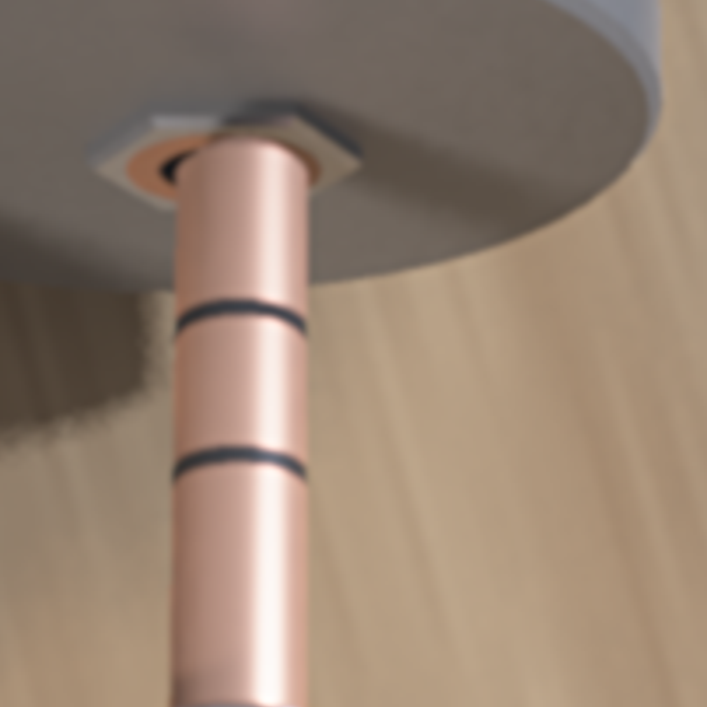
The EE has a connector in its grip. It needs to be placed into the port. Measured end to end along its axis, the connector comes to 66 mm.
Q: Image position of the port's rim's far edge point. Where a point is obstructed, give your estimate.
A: (224, 194)

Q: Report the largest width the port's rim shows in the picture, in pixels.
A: 131 px

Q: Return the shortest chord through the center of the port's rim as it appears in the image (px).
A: 48 px

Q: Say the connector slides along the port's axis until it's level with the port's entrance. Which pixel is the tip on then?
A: (242, 127)

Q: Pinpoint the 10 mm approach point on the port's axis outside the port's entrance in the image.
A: (223, 359)

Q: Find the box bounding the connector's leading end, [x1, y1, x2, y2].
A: [197, 137, 286, 181]

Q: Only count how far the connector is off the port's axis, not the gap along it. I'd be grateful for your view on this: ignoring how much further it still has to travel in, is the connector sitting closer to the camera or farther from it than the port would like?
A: closer

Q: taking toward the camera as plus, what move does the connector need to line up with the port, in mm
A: -6 mm

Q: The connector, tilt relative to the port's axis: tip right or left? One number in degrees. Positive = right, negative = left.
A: 1

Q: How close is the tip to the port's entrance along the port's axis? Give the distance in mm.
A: 2 mm

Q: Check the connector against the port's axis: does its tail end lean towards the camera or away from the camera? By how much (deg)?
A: Towards, 8°

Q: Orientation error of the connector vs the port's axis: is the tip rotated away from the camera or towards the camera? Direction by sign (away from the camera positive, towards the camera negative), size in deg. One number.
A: 8

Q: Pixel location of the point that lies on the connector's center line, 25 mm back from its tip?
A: (238, 640)

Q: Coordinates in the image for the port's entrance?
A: (223, 170)

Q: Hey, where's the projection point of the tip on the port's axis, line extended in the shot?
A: (223, 202)

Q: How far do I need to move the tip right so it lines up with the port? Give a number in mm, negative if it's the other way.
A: -1

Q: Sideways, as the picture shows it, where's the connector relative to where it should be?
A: Too far right

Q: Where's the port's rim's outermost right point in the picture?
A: (289, 170)

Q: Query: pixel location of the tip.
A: (242, 159)
